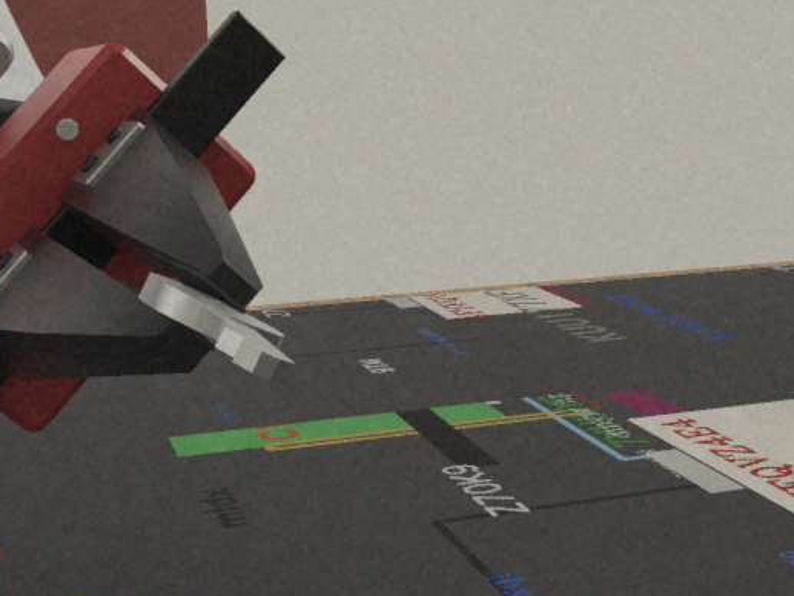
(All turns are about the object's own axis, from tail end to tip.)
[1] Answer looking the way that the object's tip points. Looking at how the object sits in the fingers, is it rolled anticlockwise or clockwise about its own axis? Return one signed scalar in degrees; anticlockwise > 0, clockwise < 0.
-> -15.8
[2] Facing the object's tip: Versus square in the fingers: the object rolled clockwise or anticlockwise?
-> Anticlockwise
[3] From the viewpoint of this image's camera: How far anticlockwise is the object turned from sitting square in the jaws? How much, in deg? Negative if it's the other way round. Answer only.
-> 15.8
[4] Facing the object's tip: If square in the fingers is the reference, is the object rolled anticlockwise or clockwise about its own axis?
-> Anticlockwise
